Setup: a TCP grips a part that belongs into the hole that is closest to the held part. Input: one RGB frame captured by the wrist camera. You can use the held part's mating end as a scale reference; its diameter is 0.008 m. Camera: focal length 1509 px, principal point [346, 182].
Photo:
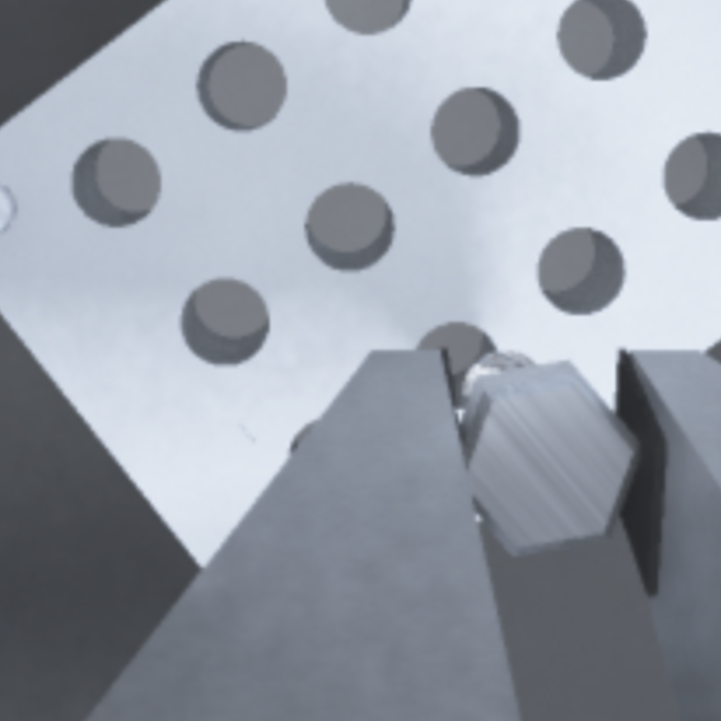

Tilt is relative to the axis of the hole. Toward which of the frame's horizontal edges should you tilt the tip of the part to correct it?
Toward the top edge
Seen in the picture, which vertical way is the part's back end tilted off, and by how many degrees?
Up, 2°
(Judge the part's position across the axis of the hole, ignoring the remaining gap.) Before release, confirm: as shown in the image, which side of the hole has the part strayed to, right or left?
Right
